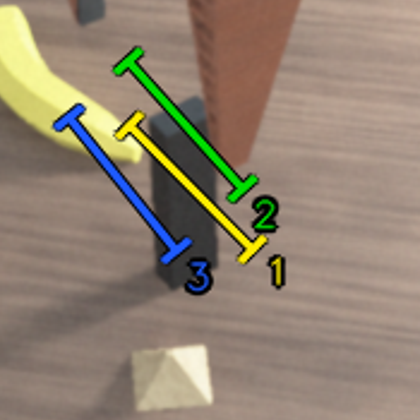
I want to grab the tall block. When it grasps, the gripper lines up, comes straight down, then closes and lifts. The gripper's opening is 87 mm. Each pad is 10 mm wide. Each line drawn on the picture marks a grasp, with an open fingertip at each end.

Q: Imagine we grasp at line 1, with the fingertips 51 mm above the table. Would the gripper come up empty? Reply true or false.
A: false
